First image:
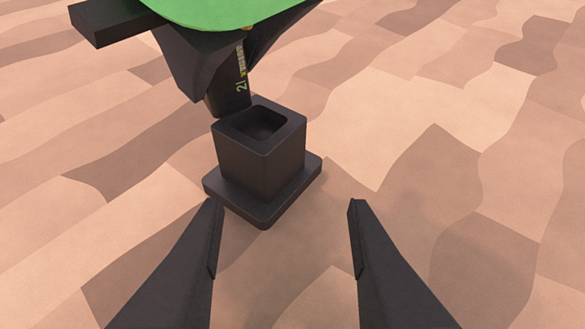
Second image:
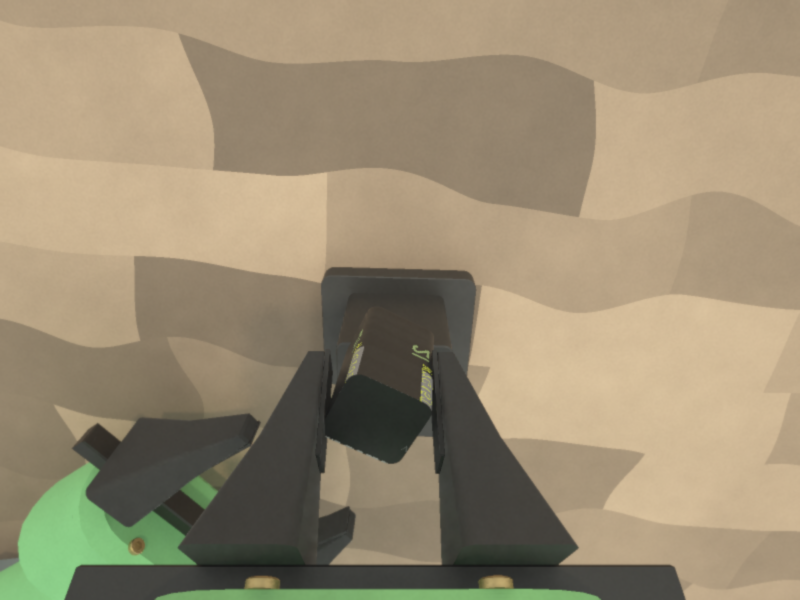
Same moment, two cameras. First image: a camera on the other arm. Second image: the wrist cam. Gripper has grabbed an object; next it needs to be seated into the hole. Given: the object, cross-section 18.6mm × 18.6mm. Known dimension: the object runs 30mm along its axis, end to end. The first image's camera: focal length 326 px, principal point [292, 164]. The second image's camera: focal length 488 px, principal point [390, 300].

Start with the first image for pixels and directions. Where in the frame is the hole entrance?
[259, 121]
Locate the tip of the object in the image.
[227, 101]
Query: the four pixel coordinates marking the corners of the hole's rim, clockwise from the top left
[227, 124], [257, 102], [291, 118], [262, 143]
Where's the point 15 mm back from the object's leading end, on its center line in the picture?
[220, 72]
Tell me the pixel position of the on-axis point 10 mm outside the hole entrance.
[257, 103]
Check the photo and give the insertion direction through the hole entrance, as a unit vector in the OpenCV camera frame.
[-0.01, 0.68, 0.73]
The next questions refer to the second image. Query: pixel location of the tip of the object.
[389, 346]
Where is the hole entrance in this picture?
[393, 392]
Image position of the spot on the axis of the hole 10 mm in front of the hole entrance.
[392, 415]
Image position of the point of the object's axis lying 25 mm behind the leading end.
[377, 407]
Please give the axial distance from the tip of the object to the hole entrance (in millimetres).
4 mm
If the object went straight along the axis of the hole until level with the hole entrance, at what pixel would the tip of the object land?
[389, 338]
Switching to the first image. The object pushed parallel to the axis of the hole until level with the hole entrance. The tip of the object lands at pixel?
[228, 108]
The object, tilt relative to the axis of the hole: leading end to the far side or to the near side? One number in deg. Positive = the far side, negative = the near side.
3
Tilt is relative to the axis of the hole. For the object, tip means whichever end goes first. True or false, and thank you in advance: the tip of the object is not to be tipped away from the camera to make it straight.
True
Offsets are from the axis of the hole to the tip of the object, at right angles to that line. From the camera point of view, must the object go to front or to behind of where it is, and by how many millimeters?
To front, 12 mm
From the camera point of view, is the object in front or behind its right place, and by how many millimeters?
Behind, 12 mm
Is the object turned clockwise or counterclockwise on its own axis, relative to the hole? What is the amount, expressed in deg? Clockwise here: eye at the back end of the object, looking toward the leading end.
clockwise, 25°
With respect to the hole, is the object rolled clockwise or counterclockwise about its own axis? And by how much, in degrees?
clockwise, 25°
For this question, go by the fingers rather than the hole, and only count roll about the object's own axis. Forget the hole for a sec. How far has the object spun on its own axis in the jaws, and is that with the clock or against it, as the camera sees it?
24 degrees with the clock
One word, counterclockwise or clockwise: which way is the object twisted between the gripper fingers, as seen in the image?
clockwise
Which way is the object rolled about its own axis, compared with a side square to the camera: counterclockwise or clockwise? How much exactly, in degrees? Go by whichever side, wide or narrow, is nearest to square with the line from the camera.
counterclockwise, 14°
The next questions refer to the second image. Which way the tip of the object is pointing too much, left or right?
It points too much to the right.
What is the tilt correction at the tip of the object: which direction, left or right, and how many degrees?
Left, 4°
